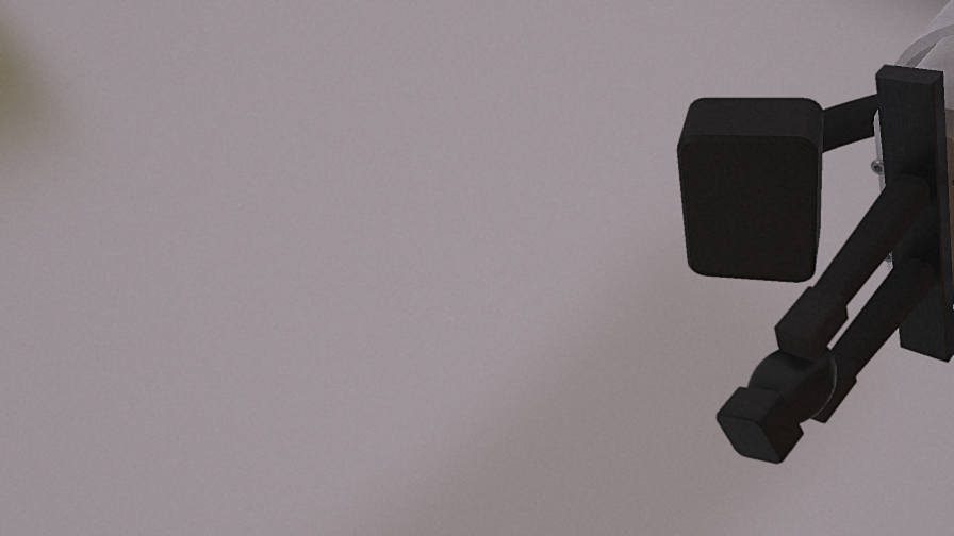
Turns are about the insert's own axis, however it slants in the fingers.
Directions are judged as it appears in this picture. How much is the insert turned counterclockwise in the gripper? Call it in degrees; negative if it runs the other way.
20

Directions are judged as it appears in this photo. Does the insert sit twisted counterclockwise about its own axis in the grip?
yes
